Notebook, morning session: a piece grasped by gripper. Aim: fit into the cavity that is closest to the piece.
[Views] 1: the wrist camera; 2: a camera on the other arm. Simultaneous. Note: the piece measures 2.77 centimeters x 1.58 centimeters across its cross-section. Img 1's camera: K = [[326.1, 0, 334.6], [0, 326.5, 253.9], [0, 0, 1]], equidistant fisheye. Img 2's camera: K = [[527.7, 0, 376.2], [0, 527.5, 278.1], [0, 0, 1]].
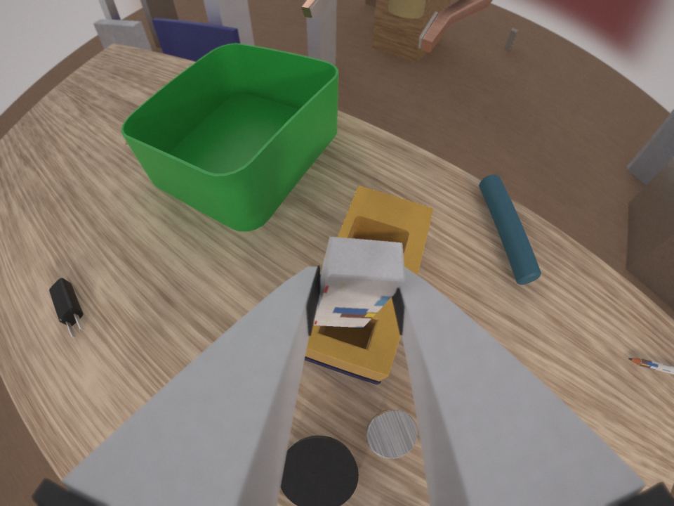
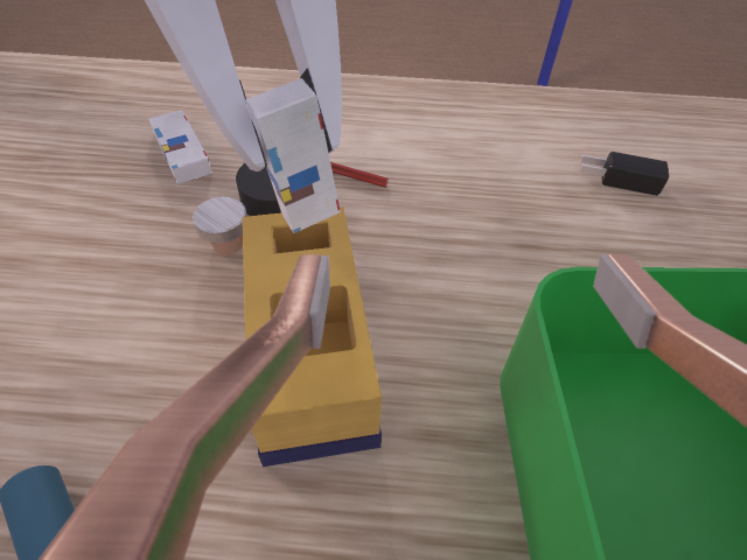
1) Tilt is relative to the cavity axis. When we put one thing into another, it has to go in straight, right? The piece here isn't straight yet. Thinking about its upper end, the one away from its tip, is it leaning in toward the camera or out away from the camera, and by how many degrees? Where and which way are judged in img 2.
In toward the camera, 2 degrees.

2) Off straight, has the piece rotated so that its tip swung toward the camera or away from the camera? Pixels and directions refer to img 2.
Away from the camera

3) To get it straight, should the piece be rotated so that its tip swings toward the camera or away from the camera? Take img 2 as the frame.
Toward the camera

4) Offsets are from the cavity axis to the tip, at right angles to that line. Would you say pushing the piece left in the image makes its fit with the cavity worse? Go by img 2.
No

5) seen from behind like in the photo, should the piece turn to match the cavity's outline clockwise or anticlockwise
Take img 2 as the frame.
clockwise

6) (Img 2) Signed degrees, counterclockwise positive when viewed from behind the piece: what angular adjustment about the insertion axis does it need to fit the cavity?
-18

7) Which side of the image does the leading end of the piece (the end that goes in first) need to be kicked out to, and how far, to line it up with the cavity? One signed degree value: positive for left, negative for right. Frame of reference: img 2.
7°

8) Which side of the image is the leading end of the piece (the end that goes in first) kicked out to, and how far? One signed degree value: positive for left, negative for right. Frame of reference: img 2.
-7°

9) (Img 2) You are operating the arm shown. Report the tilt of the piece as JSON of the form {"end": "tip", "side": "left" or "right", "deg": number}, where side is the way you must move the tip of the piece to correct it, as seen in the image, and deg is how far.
{"end": "tip", "side": "left", "deg": 7}
